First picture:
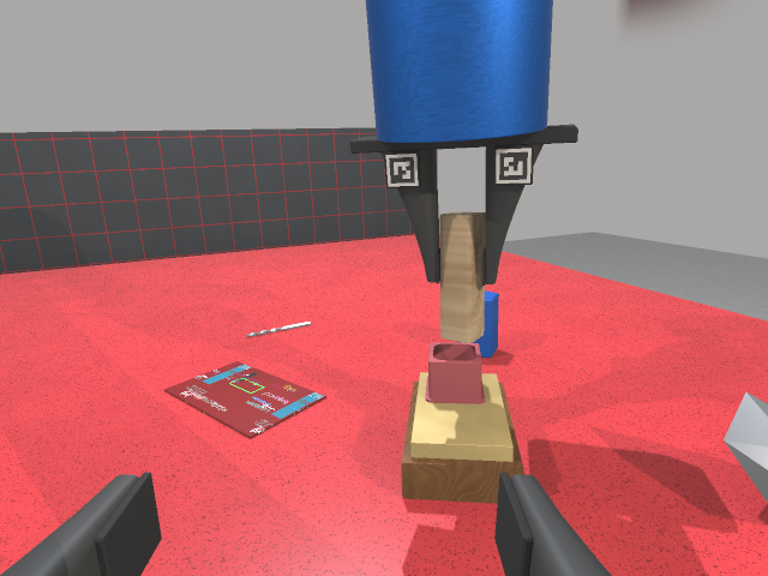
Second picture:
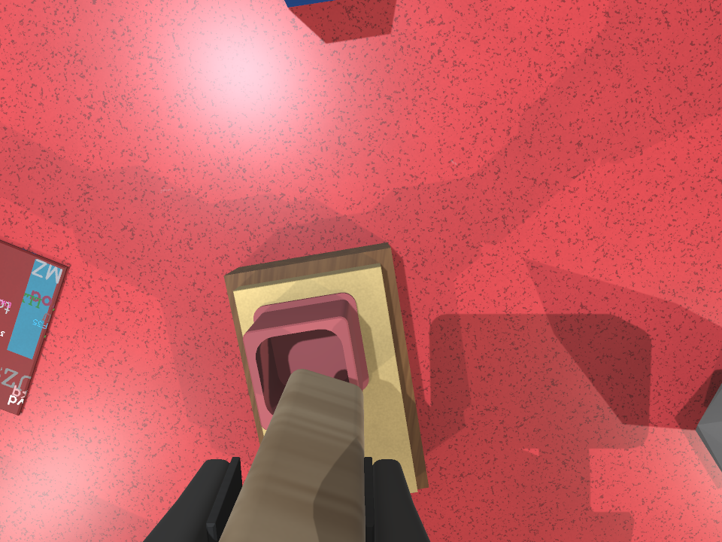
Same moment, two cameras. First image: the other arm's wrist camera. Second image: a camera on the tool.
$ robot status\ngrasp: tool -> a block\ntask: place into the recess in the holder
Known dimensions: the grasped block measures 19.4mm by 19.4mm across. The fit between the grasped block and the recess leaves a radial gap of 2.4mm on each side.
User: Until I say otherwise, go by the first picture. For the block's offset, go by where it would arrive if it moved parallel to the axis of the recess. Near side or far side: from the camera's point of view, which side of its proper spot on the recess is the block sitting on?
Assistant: Near side
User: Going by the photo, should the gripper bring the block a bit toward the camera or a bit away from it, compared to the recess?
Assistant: A bit away from the camera, 5.9 mm.
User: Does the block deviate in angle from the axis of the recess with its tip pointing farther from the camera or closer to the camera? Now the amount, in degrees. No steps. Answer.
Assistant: 1° closer
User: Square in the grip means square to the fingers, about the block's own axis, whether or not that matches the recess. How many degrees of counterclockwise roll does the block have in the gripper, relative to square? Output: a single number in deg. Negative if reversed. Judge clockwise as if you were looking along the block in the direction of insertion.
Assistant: -18
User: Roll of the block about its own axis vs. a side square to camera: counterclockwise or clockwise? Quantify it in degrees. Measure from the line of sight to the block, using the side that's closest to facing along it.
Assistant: 26° clockwise
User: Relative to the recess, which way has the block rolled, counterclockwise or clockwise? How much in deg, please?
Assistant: 27° clockwise
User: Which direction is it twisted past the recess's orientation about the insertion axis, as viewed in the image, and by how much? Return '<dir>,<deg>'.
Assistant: clockwise,27
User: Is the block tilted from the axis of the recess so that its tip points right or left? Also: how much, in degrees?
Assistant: 0°
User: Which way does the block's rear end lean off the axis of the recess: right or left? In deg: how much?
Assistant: 0°
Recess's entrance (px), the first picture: (454, 351)
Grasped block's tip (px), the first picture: (462, 336)
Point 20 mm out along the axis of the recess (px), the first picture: (454, 318)
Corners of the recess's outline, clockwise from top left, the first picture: (433, 343), (474, 344), (477, 360), (432, 359)
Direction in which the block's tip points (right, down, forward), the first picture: [0.03, 0.97, 0.23]
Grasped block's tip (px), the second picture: (318, 411)
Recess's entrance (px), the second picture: (303, 375)
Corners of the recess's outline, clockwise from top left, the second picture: (251, 340), (339, 325), (354, 409), (268, 422)
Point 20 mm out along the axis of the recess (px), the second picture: (293, 406)
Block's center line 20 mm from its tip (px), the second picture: (310, 451)
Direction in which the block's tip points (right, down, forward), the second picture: [0.00, -0.13, 0.99]
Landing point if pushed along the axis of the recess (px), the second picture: (322, 392)
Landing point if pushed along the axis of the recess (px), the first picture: (462, 355)
